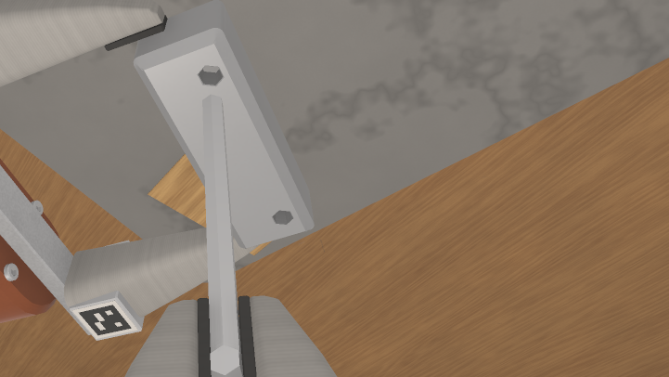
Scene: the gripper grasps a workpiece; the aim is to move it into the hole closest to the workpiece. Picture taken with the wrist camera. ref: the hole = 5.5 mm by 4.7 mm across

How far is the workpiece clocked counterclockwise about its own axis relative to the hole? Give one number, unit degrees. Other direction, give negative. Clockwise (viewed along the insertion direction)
-13.8
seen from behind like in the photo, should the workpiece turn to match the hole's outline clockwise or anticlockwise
anticlockwise
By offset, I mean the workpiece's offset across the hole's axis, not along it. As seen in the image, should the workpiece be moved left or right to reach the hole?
Left
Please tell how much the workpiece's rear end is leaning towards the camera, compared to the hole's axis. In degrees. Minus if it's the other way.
-0.8
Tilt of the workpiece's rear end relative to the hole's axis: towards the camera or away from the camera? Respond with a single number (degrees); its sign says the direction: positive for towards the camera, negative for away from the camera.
-0.8
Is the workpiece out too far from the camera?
Yes
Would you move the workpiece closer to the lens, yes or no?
Yes
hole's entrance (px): (210, 76)
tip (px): (212, 102)
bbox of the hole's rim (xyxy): [198, 66, 222, 85]
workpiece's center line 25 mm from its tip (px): (216, 181)
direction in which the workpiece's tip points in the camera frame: [-0.04, -0.61, 0.79]
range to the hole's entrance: 14.6 cm
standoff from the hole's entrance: 8.5 mm
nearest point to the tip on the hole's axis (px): (209, 97)
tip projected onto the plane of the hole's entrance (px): (213, 80)
